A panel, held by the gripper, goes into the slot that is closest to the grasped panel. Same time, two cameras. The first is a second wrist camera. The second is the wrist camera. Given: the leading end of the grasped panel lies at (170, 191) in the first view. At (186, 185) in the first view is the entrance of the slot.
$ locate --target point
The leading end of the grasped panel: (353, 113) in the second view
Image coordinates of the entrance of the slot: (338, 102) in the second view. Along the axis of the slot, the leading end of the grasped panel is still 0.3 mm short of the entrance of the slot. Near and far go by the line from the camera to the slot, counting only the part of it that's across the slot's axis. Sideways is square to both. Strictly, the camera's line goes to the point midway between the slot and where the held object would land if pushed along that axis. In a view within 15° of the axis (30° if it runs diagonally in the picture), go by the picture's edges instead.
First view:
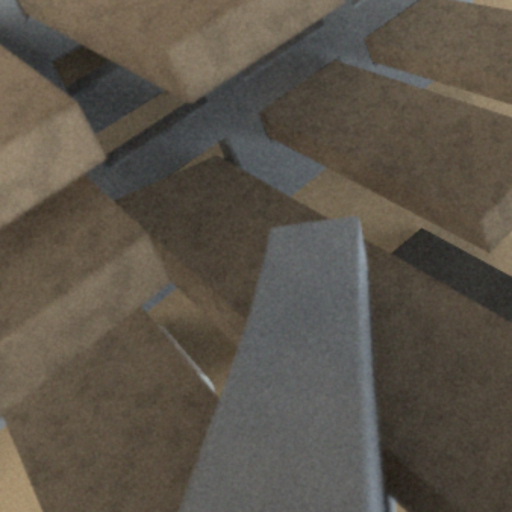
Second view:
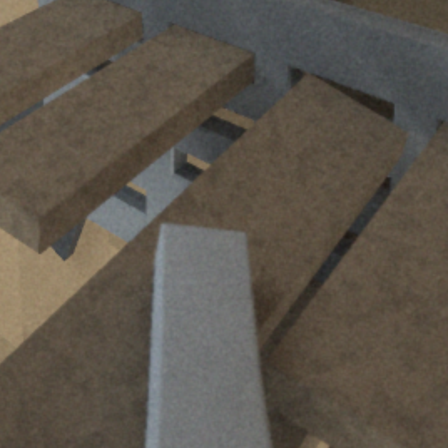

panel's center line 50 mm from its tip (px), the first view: (322, 303)
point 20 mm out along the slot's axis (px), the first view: (237, 223)
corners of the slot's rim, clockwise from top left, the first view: (129, 206), (225, 138), (238, 165), (144, 235)
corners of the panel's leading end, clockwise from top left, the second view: (309, 72), (409, 132), (400, 158), (302, 97)
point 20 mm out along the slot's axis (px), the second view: (286, 154)
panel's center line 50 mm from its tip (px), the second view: (197, 289)
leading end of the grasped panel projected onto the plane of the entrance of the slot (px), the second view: (354, 113)
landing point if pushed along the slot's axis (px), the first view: (169, 191)

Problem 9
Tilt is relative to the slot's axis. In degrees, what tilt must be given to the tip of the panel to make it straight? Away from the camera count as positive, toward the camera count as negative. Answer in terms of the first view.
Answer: -2°

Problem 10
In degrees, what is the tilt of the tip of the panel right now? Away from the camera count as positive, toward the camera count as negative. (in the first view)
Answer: +2°

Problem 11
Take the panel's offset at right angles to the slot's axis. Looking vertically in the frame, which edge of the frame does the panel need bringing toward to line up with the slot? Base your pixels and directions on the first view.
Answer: The top edge

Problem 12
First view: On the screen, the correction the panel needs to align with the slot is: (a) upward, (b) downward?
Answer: (a) upward

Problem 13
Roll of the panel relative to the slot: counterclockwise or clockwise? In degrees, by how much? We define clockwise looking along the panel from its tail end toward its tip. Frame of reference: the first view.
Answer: clockwise, 13 deg

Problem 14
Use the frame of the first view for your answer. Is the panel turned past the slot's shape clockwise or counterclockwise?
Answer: clockwise

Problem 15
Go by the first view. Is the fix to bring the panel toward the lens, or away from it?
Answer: Away from the lens, 2 mm.
